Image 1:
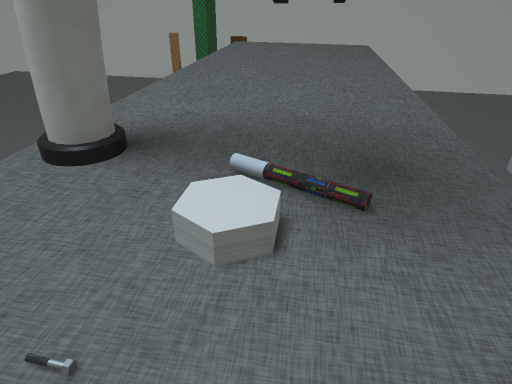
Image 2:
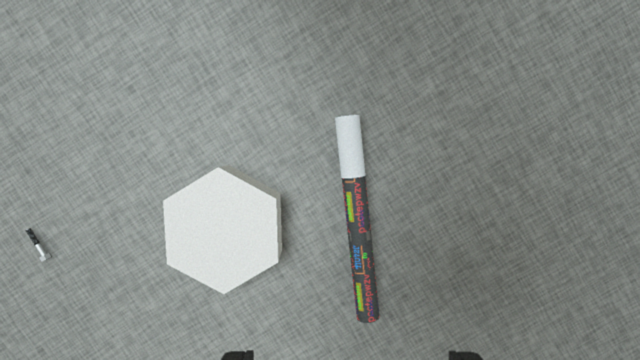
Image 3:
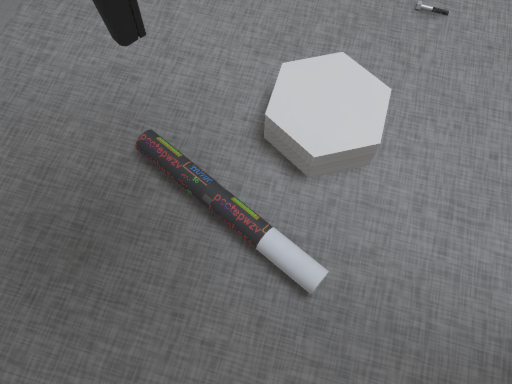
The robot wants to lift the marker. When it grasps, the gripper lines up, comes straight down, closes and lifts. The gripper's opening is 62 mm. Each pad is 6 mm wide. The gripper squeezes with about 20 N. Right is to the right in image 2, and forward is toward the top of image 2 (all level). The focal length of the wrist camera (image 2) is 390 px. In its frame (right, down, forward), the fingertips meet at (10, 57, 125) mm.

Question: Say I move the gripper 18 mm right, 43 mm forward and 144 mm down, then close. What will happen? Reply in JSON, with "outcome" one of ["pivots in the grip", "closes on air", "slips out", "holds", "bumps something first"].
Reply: {"outcome": "holds"}
